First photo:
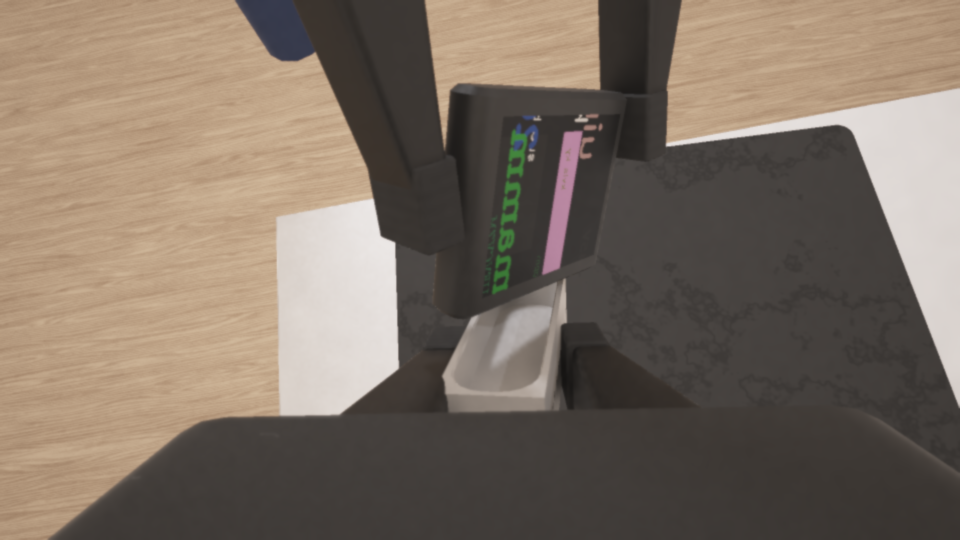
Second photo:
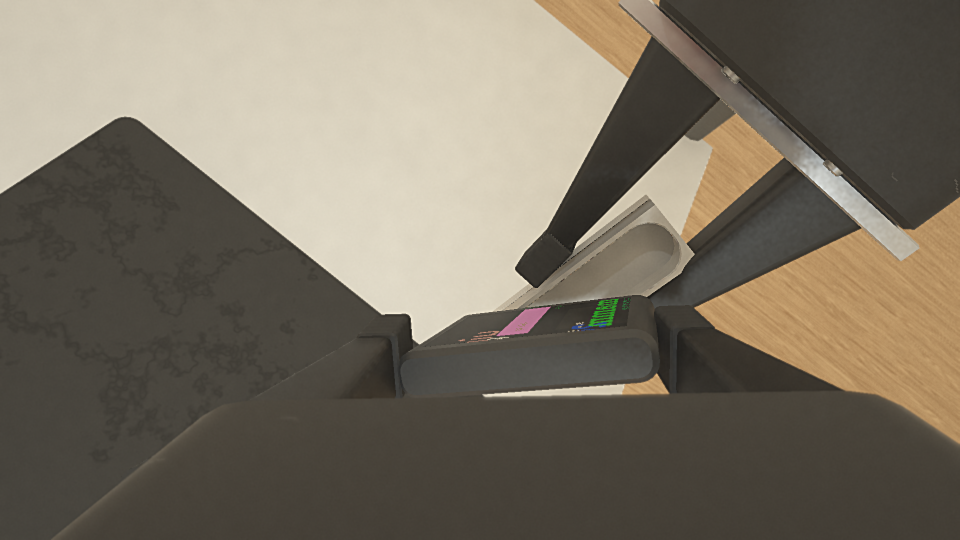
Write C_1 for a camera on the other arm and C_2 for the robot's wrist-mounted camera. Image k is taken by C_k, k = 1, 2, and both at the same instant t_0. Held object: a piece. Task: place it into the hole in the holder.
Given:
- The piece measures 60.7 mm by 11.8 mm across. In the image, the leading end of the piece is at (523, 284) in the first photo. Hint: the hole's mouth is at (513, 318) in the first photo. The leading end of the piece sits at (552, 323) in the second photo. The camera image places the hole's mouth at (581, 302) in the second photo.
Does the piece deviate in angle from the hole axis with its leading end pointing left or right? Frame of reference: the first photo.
Left

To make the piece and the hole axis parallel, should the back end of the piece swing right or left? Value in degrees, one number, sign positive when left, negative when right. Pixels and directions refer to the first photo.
+10

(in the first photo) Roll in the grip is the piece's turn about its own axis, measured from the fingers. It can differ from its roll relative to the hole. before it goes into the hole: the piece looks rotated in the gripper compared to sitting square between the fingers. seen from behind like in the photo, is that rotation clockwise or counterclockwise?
counterclockwise

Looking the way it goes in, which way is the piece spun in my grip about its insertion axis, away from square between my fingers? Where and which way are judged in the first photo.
Counterclockwise

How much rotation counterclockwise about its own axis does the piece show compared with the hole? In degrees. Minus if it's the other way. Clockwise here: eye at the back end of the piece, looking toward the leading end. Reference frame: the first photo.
-29

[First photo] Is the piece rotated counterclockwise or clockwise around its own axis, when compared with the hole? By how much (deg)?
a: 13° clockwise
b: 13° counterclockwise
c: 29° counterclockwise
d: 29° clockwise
d

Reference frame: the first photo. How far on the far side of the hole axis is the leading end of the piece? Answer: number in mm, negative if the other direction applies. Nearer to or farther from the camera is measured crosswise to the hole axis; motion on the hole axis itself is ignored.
+9.8

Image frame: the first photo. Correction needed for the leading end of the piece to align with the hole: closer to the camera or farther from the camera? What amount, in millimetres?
Closer, 9.8 mm

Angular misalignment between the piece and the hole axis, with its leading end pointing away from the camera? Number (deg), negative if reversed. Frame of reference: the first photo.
+2

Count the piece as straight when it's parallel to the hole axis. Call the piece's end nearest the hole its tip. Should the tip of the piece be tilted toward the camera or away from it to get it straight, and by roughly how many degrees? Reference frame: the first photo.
Toward the camera, 2°
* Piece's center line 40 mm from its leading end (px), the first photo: (546, 126)
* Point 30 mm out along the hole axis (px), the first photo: (506, 197)
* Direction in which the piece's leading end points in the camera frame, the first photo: [-0.10, 0.93, 0.36]
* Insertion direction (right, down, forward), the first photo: [0.08, 0.94, 0.32]
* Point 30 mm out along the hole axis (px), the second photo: (582, 339)
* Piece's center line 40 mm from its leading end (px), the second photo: (525, 358)
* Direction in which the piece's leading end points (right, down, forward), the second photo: [0.28, -0.11, 0.95]
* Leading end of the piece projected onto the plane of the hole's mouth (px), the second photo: (552, 317)
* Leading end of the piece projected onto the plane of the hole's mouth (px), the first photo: (524, 302)

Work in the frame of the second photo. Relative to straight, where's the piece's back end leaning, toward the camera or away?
It's leaning toward the camera.

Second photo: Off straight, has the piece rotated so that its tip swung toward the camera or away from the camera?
Away from the camera
